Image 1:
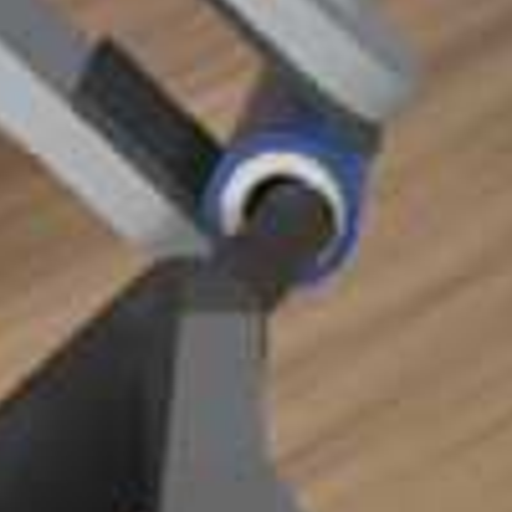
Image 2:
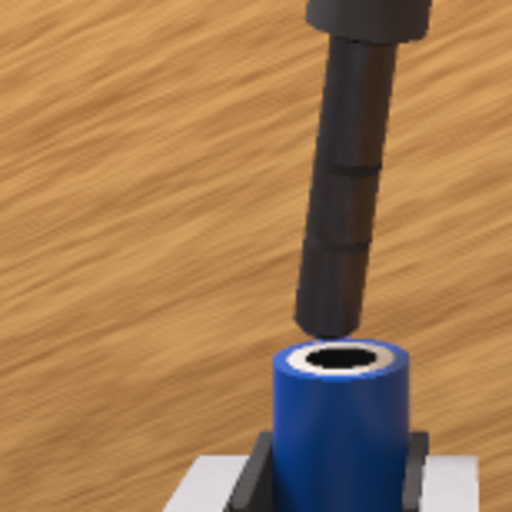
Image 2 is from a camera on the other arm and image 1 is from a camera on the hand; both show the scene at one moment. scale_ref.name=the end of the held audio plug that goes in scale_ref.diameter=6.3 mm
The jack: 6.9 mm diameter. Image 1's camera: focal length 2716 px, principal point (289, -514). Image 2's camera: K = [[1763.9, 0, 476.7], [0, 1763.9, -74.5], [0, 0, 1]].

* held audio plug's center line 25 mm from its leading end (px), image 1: (212, 313)
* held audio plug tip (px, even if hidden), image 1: (304, 217)
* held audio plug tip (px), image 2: (325, 330)

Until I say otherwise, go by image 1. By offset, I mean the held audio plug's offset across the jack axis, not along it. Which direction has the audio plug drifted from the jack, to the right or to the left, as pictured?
It has drifted to the right.

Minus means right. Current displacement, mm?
-1.8 mm

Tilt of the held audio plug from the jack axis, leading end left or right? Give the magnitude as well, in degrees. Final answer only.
10° right

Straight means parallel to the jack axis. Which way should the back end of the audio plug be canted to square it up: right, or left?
It should be canted right.

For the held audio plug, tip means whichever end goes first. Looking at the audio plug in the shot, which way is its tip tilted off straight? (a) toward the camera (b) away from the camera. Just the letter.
a

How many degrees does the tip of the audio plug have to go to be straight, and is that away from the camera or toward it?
4°, away from the camera
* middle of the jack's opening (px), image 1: (282, 213)
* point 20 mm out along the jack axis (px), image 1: (259, 285)
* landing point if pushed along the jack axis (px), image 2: (325, 354)
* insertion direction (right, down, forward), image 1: [0.08, 0.00, 1.00]
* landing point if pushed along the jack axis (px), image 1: (306, 210)
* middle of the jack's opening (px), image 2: (341, 358)
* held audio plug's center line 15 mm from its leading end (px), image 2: (345, 180)
